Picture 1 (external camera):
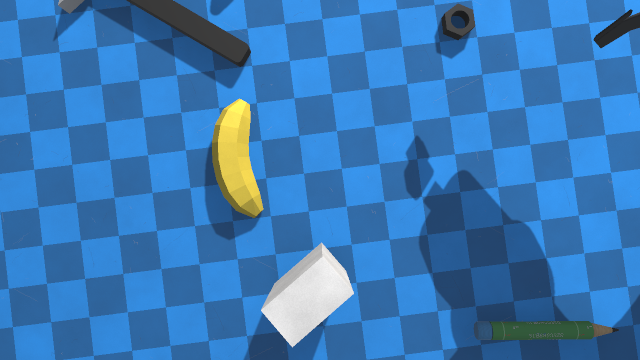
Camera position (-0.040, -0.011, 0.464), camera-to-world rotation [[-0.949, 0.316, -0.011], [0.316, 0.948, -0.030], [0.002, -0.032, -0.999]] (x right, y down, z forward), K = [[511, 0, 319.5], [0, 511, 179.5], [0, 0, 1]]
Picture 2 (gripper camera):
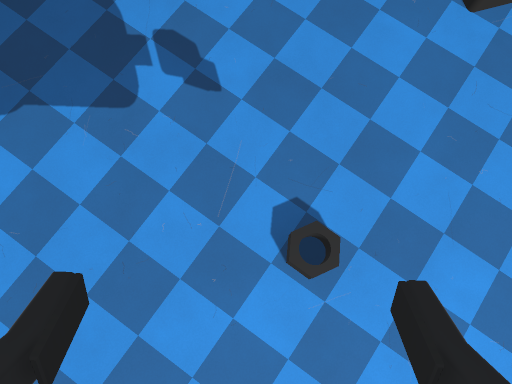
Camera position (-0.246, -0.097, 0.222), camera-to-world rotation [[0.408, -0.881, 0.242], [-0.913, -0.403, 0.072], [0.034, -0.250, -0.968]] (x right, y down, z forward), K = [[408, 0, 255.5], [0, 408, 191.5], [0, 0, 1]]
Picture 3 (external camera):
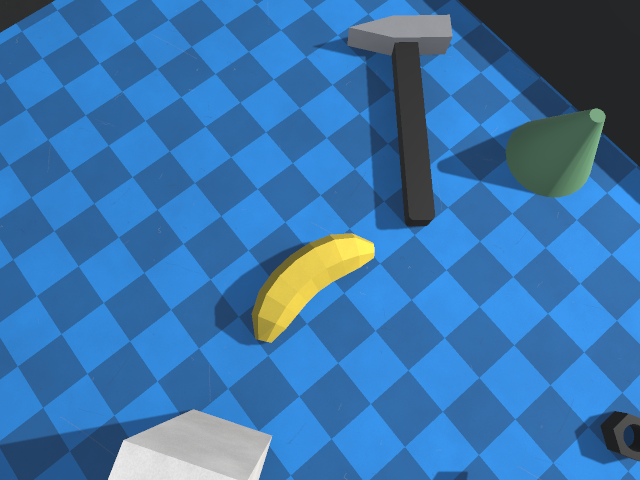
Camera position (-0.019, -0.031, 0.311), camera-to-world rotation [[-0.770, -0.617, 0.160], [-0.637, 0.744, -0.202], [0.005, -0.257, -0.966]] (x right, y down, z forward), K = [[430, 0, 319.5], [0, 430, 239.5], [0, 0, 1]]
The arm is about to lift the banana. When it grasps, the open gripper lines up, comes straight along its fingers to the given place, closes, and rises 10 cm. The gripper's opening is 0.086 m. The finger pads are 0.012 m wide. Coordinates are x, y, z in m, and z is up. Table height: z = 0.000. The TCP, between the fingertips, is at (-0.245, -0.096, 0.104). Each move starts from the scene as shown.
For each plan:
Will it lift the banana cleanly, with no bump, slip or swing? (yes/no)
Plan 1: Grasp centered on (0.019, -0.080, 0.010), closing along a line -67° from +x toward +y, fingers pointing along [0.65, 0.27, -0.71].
yes
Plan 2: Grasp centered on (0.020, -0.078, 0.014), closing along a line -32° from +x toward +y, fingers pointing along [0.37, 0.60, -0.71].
yes
